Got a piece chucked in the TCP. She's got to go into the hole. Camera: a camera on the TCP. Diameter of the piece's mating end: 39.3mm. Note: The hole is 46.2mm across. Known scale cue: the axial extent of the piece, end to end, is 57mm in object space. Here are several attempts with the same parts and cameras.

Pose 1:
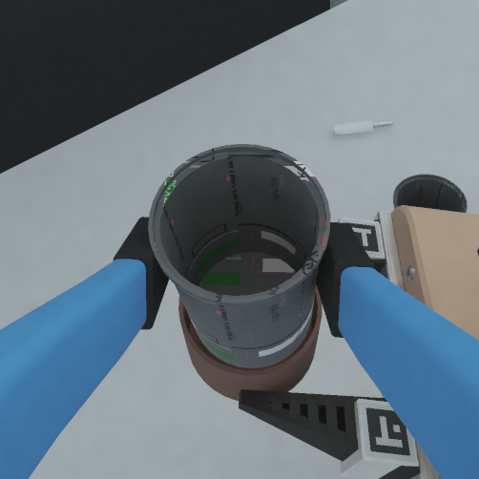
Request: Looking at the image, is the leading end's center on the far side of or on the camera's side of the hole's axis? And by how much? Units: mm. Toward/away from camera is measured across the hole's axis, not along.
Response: camera's side, 5 mm

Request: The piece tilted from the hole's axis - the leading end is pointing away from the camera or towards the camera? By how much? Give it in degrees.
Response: away, 3.7 deg

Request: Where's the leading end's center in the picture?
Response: (251, 305)

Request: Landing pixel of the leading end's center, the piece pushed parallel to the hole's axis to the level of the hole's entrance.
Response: (251, 314)

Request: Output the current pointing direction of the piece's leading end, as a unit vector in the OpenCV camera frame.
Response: [0.11, 0.64, 0.76]

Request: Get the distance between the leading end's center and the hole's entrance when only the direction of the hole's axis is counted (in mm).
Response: 7 mm

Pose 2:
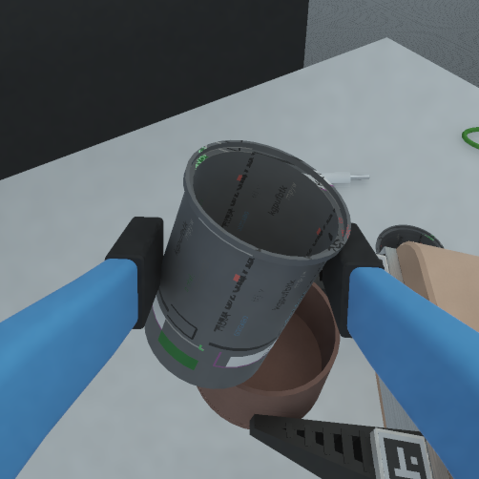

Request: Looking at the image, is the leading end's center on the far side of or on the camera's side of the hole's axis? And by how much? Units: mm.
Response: camera's side, 12 mm

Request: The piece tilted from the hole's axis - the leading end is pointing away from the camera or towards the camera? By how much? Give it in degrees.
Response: towards, 9.5 deg

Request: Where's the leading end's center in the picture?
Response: (206, 328)

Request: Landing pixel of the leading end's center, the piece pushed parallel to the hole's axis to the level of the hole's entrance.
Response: (204, 342)

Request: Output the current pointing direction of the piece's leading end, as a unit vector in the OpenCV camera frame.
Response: [-0.30, 0.80, 0.52]

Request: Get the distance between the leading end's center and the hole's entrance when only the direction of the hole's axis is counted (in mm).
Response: 9 mm

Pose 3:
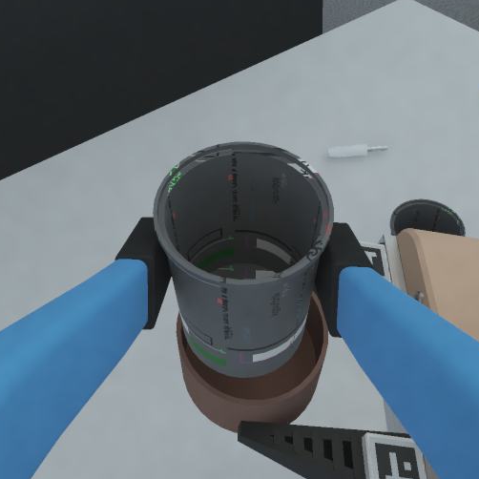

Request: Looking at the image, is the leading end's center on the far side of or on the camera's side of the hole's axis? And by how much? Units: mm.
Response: far side, 1 mm

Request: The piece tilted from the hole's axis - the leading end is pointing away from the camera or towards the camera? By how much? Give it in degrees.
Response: 0.0 deg

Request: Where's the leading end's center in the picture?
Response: (243, 315)

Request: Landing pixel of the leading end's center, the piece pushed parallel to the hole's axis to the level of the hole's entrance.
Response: (243, 320)

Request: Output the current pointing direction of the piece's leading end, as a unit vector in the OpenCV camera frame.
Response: [0.04, 0.72, 0.69]

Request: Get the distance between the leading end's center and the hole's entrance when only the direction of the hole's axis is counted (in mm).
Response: 4 mm

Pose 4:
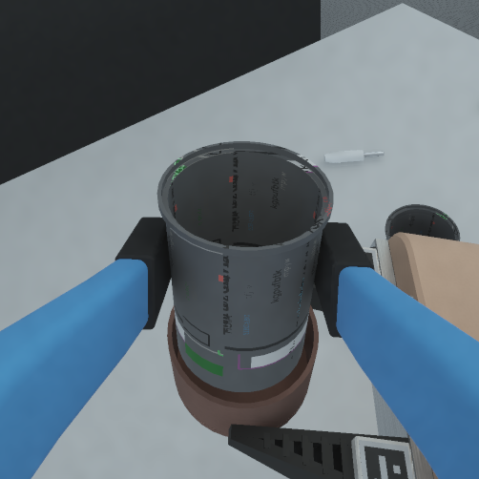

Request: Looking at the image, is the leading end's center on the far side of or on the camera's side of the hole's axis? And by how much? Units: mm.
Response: camera's side, 5 mm

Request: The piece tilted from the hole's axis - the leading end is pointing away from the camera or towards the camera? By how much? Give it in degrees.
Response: towards, 11.2 deg

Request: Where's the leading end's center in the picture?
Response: (240, 332)

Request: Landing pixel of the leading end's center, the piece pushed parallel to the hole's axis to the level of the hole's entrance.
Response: (240, 342)

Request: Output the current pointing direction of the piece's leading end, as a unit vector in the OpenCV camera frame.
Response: [0.00, 0.85, 0.53]

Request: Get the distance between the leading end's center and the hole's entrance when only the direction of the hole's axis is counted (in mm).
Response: 6 mm

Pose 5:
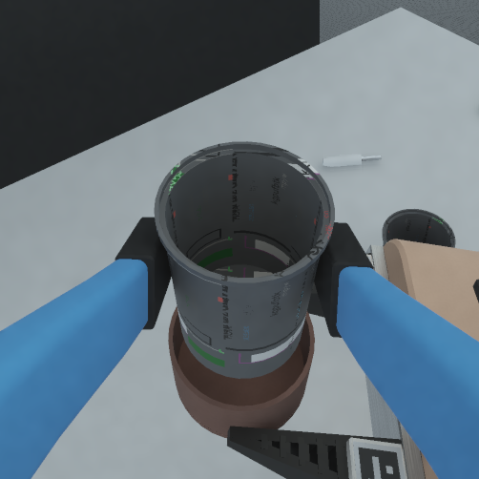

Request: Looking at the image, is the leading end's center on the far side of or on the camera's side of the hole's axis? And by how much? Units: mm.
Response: 0 mm

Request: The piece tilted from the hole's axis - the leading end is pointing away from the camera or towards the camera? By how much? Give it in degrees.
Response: 0.0 deg

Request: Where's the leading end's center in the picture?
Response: (241, 316)

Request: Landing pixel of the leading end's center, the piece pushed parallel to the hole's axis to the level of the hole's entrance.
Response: (241, 333)

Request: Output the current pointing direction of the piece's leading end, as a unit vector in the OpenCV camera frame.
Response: [0.02, 0.73, 0.68]

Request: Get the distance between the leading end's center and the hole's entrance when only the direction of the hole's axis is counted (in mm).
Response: 12 mm

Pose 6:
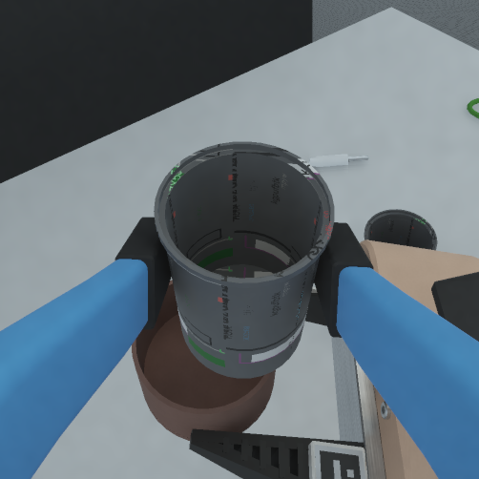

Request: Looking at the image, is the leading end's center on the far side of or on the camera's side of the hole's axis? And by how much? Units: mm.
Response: far side, 1 mm

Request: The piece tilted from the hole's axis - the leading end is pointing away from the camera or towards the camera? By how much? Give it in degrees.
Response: away, 0.1 deg

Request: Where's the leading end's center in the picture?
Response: (241, 316)

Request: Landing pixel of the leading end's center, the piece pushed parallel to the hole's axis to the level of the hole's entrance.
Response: (241, 331)

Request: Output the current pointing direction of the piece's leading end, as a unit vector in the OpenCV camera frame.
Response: [0.02, 0.73, 0.69]

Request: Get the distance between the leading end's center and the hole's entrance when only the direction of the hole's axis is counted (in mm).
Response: 10 mm

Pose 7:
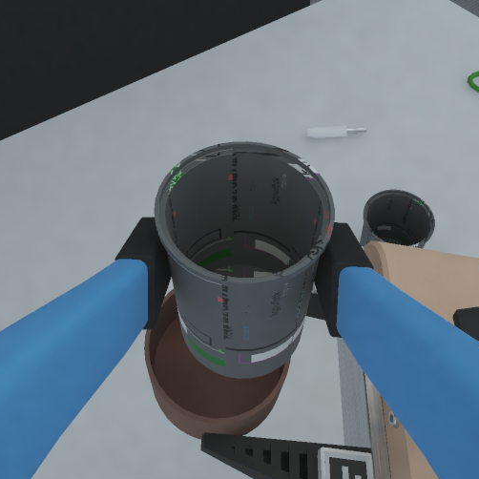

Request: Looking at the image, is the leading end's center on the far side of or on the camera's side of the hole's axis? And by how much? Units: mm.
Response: far side, 5 mm

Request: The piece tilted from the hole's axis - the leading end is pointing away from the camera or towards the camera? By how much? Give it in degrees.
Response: towards, 5.9 deg

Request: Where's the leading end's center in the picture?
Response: (241, 316)

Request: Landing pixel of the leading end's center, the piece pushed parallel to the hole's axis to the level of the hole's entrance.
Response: (239, 330)

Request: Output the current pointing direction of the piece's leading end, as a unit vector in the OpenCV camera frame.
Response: [0.02, 0.73, 0.68]

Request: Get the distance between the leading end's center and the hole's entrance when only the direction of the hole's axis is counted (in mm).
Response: 13 mm

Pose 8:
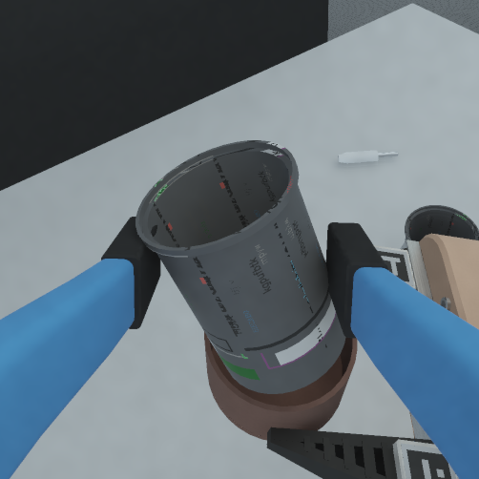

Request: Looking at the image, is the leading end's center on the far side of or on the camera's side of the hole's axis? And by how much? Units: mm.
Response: camera's side, 5 mm

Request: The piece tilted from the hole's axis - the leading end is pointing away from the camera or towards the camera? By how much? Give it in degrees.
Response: towards, 10.6 deg

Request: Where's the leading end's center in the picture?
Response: (282, 334)

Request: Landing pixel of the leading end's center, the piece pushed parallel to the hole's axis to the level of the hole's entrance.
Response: (281, 346)

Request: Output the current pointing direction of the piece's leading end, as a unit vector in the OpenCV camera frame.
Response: [0.37, 0.82, 0.43]

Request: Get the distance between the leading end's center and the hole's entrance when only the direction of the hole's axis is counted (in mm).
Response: 9 mm
